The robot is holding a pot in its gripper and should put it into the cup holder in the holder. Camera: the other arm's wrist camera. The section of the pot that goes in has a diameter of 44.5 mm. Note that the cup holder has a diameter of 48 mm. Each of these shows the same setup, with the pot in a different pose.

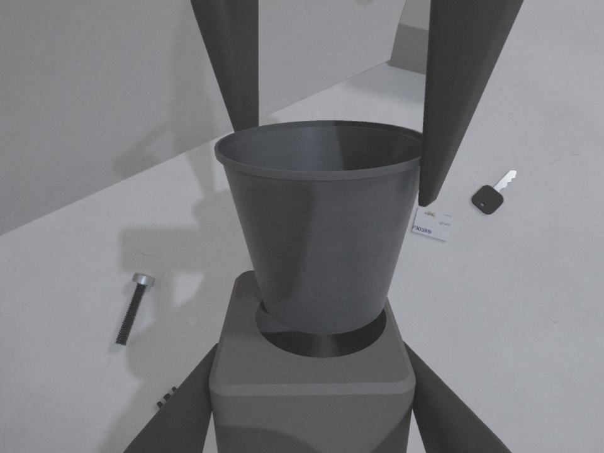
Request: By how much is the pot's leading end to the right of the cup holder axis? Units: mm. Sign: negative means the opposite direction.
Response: 1.1

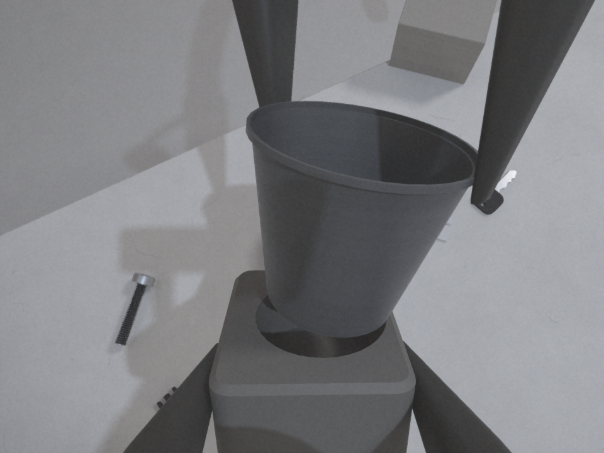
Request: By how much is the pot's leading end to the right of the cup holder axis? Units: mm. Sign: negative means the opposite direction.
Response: 3.0

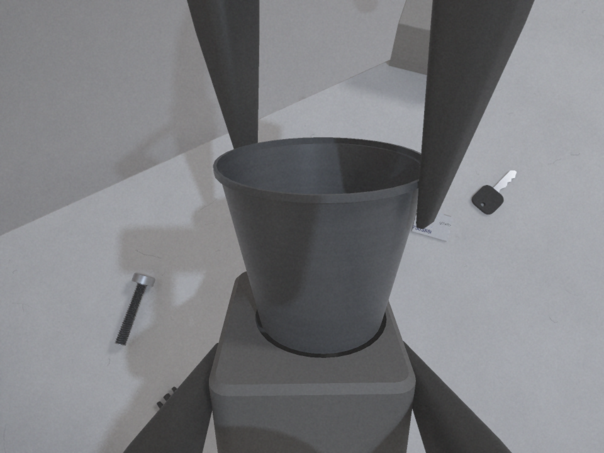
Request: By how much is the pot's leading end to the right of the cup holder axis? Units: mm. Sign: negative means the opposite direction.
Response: 0.0

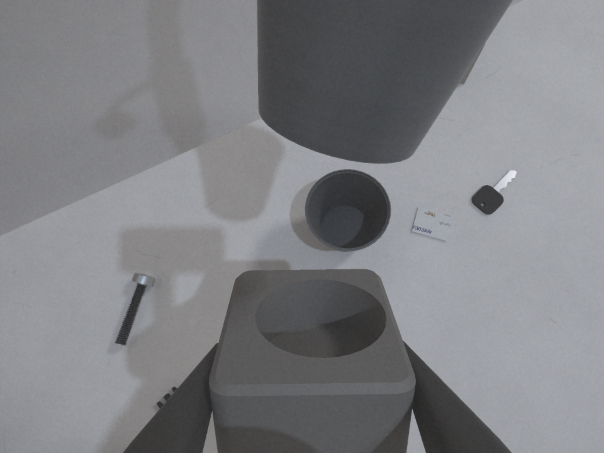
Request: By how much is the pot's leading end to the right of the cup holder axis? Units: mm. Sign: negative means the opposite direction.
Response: 4.4

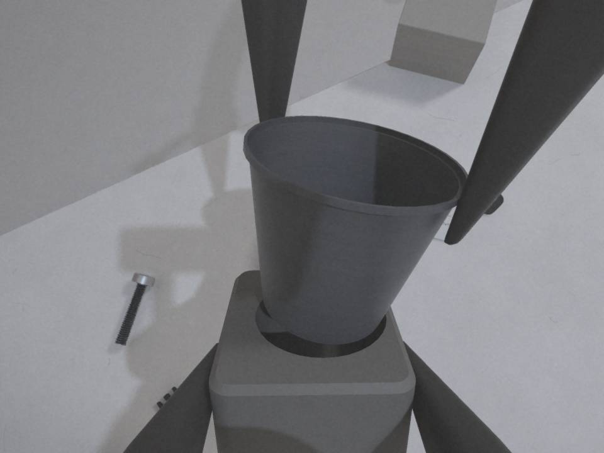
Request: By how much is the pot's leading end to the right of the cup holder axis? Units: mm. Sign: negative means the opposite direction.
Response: 0.7

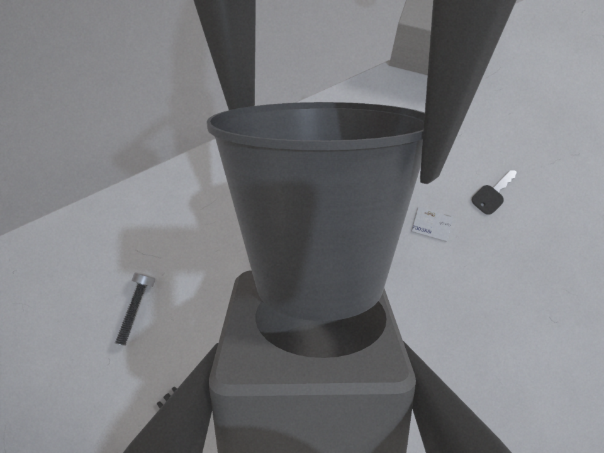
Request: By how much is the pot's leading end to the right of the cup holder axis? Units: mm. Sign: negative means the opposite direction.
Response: -0.5

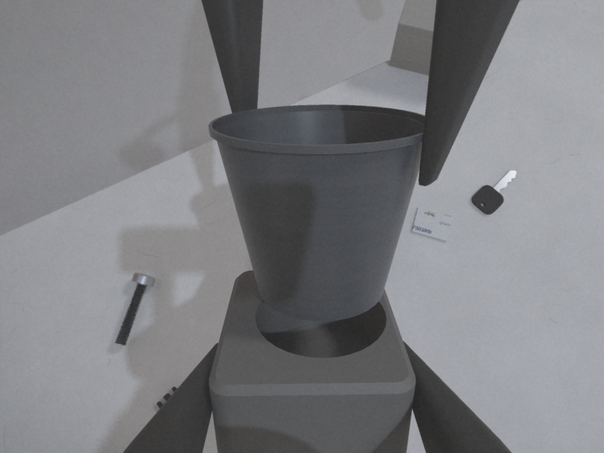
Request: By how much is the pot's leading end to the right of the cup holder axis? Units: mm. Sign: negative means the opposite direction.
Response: -0.1

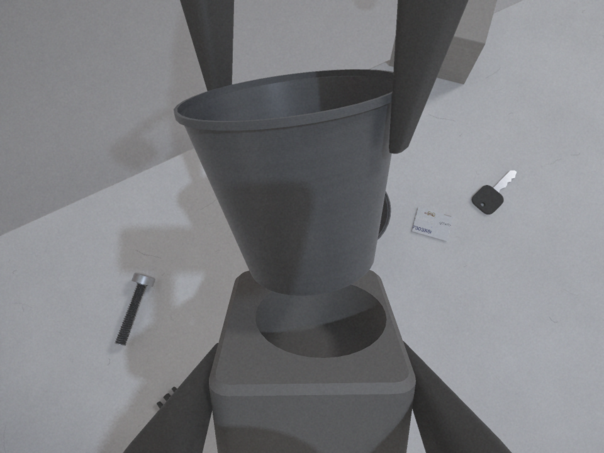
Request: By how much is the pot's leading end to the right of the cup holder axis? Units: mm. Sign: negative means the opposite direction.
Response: -3.4
